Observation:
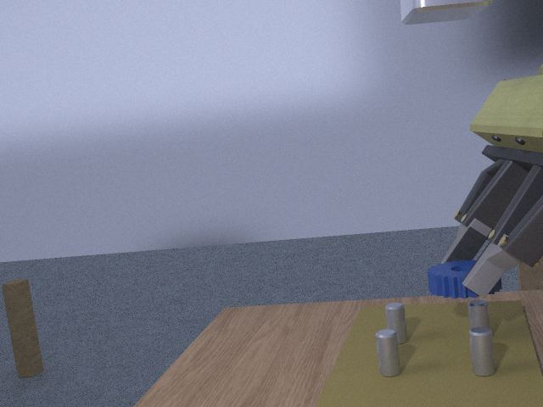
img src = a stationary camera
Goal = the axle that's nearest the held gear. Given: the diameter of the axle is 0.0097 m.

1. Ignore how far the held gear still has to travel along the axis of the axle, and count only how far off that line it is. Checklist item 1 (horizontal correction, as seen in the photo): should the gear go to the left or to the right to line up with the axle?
Right
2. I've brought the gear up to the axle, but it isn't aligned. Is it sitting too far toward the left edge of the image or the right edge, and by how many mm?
The left edge, 5 mm
